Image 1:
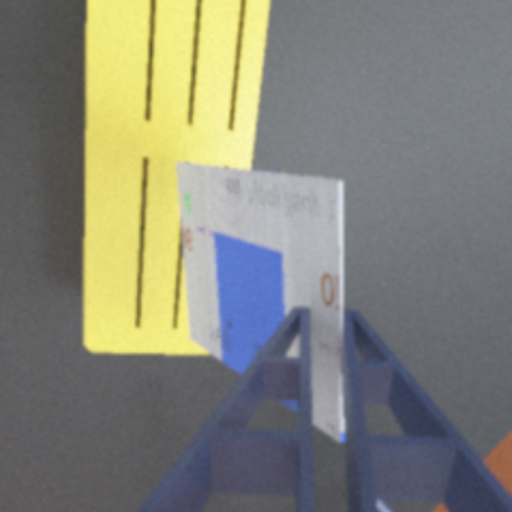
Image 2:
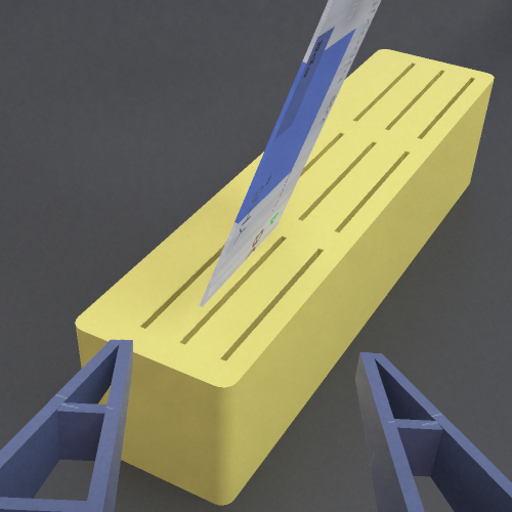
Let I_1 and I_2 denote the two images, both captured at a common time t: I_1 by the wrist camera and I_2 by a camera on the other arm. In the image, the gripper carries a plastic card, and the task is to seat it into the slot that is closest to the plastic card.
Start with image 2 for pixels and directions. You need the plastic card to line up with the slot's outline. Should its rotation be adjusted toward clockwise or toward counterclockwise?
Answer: It should be adjusted toward clockwise.
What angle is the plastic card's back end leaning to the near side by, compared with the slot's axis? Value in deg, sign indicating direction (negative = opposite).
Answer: -3
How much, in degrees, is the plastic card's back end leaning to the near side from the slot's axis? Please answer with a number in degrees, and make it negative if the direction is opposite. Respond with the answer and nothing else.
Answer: -3
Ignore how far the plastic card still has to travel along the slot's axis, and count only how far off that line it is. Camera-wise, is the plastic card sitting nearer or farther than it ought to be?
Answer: farther
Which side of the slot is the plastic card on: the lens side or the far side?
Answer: the far side
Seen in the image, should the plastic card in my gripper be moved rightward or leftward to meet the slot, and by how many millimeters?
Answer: Leftward, 1.0 mm
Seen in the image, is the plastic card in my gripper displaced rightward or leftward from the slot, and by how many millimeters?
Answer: Rightward, 1.0 mm
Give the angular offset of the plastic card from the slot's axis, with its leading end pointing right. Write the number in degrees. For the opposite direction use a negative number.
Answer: -19
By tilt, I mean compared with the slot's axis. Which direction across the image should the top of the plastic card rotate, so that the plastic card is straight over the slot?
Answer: Left
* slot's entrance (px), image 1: (180, 250)
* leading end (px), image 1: (184, 254)
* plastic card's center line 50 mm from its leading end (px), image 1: (259, 285)
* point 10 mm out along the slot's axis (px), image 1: (183, 261)
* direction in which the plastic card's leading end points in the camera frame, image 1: [-0.52, -0.26, 0.82]
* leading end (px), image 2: (241, 262)
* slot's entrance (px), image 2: (236, 285)
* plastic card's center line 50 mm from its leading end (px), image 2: (318, 89)
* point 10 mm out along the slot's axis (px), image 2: (237, 255)
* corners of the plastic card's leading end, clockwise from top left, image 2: (272, 226), (275, 228), (204, 305), (201, 303)
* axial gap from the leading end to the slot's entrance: 6.9 mm
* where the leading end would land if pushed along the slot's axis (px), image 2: (240, 284)
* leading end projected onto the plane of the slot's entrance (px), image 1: (182, 246)
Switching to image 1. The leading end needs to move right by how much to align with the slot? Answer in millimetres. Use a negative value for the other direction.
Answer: -0.8
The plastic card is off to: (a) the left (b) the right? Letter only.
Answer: b
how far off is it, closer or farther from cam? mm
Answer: closer, 1.0 mm
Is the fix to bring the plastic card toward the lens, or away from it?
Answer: Away from the lens, 1.0 mm.
